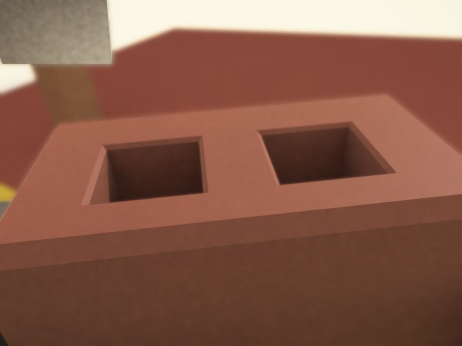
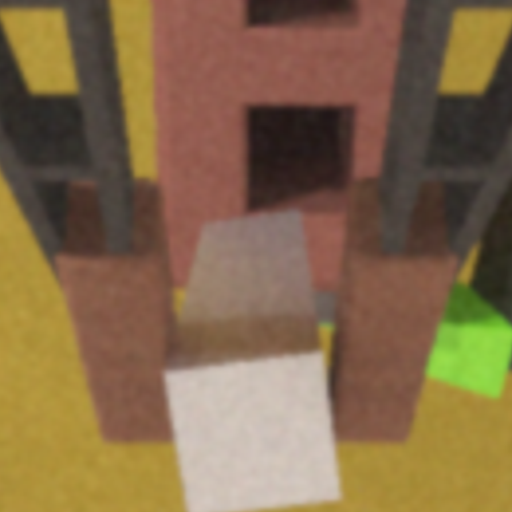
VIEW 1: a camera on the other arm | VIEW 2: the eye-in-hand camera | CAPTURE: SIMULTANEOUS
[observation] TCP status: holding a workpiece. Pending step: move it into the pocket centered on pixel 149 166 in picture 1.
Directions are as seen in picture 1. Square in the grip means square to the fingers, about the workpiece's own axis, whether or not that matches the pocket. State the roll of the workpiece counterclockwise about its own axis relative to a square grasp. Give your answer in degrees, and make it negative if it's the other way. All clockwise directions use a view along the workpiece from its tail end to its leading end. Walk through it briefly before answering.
Across its leading end, its midline runs from (12, 50) to (112, 51)
Square in the fingers, that would run from (14, 48) to (111, 52)
So it's rolled about 8° counterclockwise
=> 8
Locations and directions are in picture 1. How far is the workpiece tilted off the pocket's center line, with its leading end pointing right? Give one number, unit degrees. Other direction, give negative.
-7
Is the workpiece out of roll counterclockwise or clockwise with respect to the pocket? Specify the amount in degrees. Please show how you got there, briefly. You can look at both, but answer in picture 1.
Across its leading end, its midline runs from (12, 50) to (112, 51)
Matched to the pocket, that would run from (14, 48) to (111, 52)
So it's rolled about 8° counterclockwise
=> 8° counterclockwise
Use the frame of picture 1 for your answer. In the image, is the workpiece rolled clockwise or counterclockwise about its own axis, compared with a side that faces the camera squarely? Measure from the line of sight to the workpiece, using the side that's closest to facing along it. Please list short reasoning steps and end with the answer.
Across its leading end, its midline runs from (12, 50) to (112, 51)
Square to the camera, that would run from (11, 52) to (111, 49)
So it's rolled about 8° clockwise
=> clockwise
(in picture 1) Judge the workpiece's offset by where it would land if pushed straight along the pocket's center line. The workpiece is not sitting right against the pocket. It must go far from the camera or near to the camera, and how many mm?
Near to the camera, by 8.9 mm.
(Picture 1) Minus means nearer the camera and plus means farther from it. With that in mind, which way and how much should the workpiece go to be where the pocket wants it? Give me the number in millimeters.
-8.9 mm
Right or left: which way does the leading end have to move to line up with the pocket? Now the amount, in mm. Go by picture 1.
8.6 mm right
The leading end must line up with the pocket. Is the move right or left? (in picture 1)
right
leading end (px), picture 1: (63, 50)
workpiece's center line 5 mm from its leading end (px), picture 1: (58, 16)
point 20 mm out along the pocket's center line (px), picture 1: (125, 42)
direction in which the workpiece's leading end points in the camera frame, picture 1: [-0.07, 0.85, 0.53]
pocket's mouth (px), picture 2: (301, 162)
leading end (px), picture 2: (258, 264)
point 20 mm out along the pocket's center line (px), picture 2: (305, 198)
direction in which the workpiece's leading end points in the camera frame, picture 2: [0.01, -0.34, 0.94]
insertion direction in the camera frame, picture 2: [0.01, -0.46, 0.89]
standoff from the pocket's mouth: 17.9 mm
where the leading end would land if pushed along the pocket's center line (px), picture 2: (258, 227)
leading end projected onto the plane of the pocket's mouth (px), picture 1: (92, 152)
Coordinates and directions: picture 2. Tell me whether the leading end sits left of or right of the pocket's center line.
left
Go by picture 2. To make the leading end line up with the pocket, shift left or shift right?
right
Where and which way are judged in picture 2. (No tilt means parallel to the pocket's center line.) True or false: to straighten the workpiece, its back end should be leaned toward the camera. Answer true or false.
false
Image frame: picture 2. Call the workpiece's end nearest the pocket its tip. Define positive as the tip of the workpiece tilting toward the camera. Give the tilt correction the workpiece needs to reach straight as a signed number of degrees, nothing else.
7
